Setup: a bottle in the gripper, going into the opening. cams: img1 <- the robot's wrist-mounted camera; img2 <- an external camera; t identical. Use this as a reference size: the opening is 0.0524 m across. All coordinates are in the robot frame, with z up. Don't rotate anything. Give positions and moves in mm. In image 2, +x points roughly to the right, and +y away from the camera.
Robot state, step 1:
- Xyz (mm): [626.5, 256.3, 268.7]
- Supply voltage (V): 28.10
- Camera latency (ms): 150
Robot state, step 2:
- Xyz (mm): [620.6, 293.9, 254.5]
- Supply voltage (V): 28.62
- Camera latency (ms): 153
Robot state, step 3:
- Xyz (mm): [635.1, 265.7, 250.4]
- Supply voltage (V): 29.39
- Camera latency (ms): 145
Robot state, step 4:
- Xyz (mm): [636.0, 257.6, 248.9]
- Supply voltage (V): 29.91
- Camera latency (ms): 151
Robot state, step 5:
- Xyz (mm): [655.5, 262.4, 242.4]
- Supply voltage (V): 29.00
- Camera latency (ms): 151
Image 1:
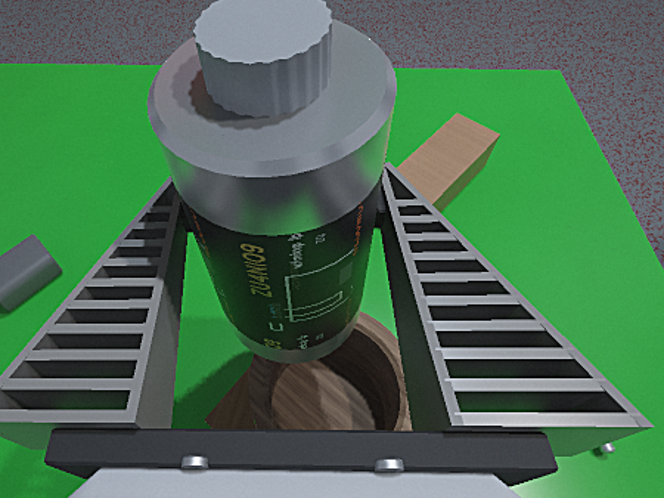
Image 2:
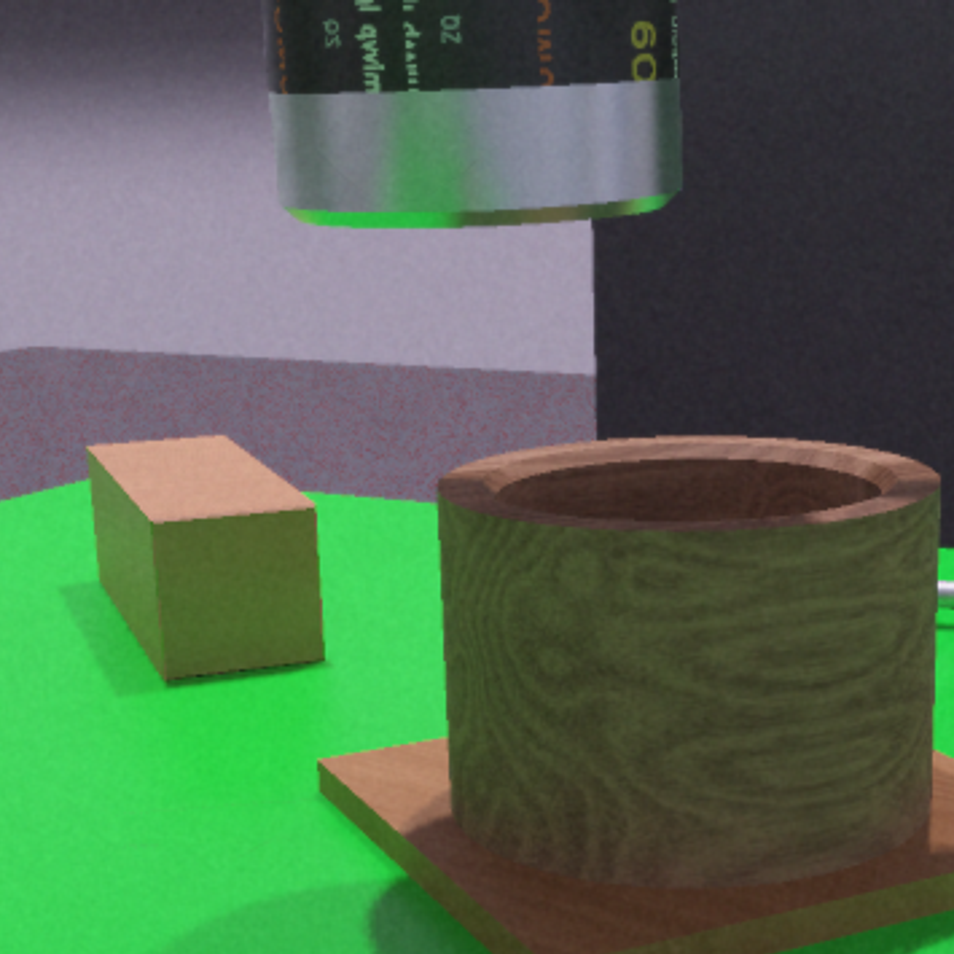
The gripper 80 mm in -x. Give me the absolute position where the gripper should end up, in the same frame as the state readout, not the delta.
[575.5, 262.4, 242.4]
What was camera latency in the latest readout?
151 ms
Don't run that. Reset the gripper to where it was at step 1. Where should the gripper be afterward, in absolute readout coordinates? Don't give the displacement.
[626.5, 256.3, 268.7]
